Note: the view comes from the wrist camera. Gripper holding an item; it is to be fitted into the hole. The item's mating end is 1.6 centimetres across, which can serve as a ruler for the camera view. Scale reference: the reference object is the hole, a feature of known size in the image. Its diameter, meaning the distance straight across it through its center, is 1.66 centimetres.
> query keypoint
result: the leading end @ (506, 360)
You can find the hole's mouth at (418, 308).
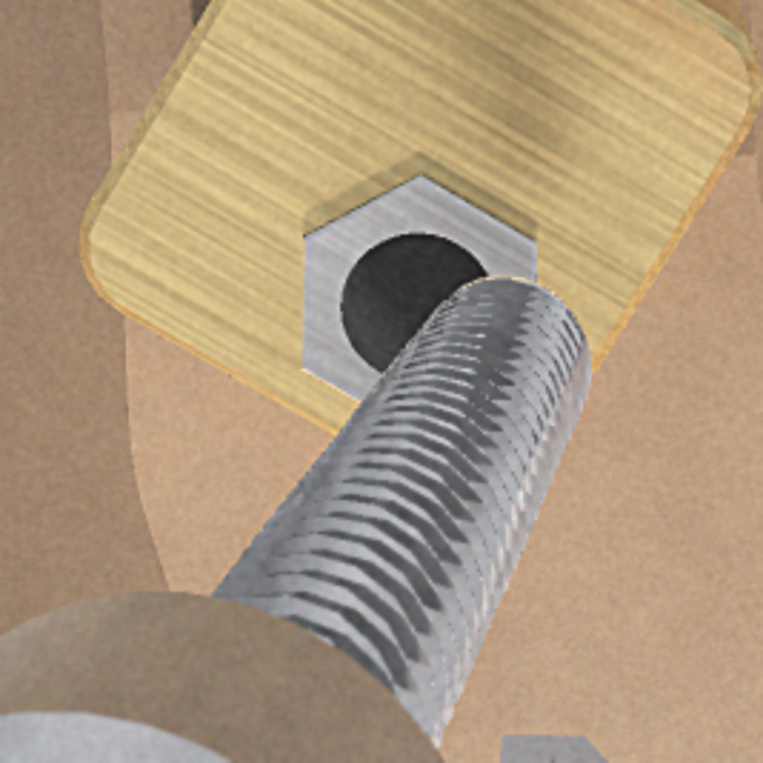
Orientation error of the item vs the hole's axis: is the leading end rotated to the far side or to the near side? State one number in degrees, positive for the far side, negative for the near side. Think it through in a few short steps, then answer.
Leading end at (506, 360)
50 mm back along its center line: (359, 610)
If it were straight, that would be at (471, 703)
The difference has a component of 67.5 px to the near side
At about 15.06 px/mm, that's 67.5 / 15.06 = 4.5 mm
Its back end leans asin(4.5 / 50) = 5° that way, so its leading end points to the far side
Final answer: 5
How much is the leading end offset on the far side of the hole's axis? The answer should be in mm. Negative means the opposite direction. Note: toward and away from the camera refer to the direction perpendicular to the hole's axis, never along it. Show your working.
Leading end at (506, 360), hole at (418, 308)
Gap along the axis ≈ 32.0 mm
Pushed straight in, it lands at (520, 231)
Its miss has a component of 92.2 px to the near side
Scale that way ≈ 9.07 px/mm
Offset = 92.2 / 9.07 = 10.2 mm
Final answer: -10.2
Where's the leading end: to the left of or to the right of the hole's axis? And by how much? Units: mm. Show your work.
Leading end at (506, 360), hole at (418, 308)
Gap along the axis ≈ 32.0 mm
Pushed straight in, it lands at (520, 231)
Its miss has a component of 87.5 px right
Scale that way ≈ 9.39 px/mm
Offset = 87.5 / 9.39 = 9.3 mm
Final answer: 9.3 mm right
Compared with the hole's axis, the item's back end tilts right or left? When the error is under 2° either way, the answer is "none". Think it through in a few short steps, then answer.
Leading end at (506, 360)
50 mm back along its center line: (359, 610)
If it were straight, that would be at (471, 703)
The difference has a component of 125.7 px left
At about 15.93 px/mm, that's 125.7 / 15.93 = 7.9 mm
Its back end leans asin(7.9 / 50) = 9° that way, so its leading end points right
Final answer: left
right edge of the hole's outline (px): (494, 320)
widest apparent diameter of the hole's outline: 155 px
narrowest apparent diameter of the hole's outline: 148 px
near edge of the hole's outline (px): (430, 234)
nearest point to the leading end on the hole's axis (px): (385, 451)
